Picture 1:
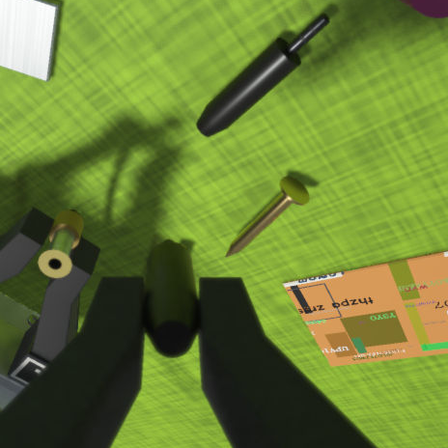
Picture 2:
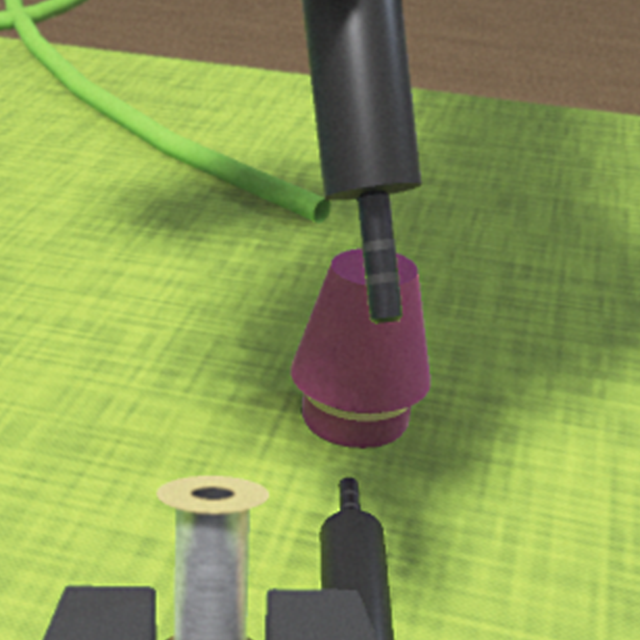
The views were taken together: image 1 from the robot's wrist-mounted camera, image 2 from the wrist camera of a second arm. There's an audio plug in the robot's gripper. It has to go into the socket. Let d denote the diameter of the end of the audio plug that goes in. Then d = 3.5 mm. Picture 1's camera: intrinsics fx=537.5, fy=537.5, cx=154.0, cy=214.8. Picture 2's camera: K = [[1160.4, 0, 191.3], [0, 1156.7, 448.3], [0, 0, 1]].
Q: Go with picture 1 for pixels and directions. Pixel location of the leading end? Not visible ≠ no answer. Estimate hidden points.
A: (168, 245)
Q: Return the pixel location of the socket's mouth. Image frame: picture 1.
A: (55, 263)
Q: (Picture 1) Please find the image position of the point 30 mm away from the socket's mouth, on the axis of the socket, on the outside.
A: (30, 333)
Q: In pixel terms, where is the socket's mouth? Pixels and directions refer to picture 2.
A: (212, 493)
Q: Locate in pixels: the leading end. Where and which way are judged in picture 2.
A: (387, 322)
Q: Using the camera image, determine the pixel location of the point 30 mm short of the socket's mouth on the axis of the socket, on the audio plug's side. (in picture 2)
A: (218, 133)
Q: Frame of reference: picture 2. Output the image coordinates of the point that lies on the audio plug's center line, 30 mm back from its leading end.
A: (355, 39)
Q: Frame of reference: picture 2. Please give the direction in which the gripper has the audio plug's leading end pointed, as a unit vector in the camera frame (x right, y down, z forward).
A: [0.12, 0.99, 0.08]
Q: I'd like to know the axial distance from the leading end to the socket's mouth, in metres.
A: 0.0097 m
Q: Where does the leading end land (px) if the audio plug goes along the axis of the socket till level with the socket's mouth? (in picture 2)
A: (381, 409)
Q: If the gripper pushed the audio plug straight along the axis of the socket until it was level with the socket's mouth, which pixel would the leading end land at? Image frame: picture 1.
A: (168, 226)
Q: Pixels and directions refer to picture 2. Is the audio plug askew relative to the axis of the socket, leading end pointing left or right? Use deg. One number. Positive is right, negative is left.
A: 9
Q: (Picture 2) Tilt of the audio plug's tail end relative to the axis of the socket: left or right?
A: left
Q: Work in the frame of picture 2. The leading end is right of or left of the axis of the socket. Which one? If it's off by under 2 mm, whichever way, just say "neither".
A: right
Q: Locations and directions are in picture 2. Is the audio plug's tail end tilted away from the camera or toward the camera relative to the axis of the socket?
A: away
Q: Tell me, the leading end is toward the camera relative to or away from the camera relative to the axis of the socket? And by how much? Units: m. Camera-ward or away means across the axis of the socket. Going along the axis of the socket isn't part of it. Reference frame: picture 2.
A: away, 0.0310 m
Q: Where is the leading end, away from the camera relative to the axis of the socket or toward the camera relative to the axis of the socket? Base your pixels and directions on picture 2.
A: away
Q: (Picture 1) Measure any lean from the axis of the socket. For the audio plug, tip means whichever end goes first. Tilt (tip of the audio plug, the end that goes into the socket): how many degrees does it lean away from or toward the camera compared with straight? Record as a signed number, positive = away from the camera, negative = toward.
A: 14°
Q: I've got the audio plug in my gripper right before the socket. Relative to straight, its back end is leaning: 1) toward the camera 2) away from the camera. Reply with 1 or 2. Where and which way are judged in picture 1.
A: 1
